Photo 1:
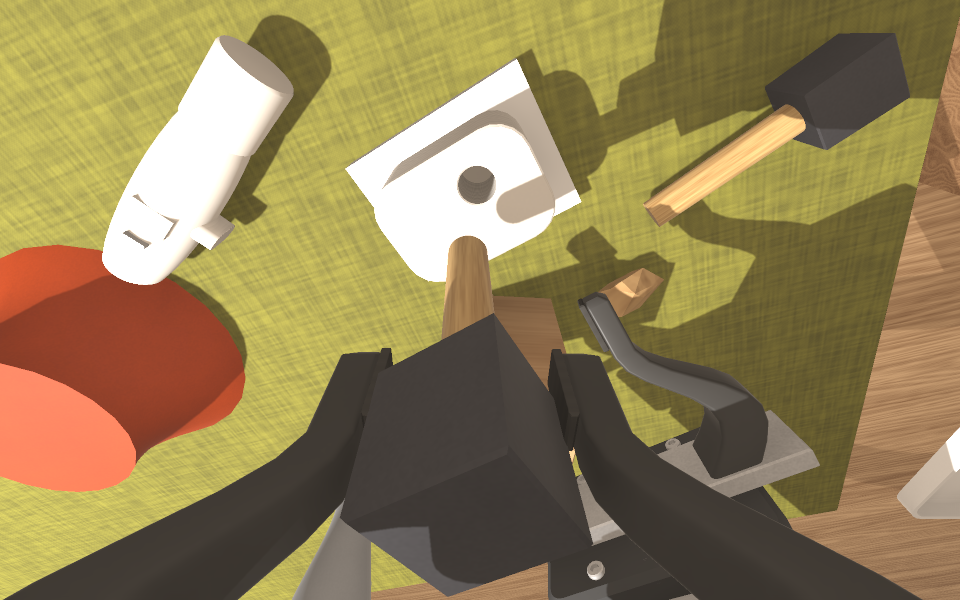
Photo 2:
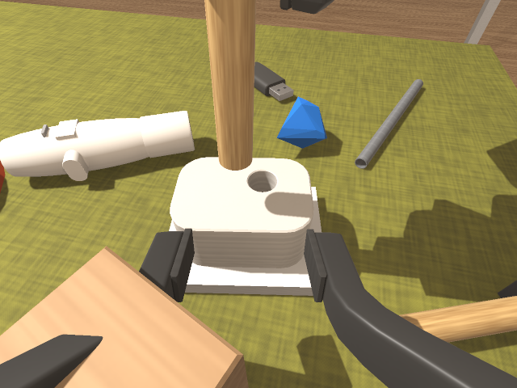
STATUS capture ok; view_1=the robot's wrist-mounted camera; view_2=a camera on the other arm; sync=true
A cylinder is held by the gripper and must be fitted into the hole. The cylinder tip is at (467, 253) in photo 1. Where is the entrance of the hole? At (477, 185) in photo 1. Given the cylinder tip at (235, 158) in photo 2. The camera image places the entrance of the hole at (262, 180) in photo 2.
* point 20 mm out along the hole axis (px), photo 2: (263, 137)
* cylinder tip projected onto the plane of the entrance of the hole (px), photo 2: (238, 199)
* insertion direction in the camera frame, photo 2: [0.00, 0.65, 0.76]
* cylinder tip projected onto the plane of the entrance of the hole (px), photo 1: (468, 225)
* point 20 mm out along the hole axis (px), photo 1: (477, 210)
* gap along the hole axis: 19.0 mm
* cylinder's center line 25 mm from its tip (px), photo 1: (468, 304)
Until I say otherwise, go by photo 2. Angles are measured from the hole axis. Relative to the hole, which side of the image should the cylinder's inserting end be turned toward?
Right
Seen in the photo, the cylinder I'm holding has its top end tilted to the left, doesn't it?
No
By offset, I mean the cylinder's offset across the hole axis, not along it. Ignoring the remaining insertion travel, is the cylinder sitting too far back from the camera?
No.
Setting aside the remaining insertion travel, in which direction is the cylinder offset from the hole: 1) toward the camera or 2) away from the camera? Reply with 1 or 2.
1
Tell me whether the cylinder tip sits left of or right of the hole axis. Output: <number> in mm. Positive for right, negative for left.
-8.8
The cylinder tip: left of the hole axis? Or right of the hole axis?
left
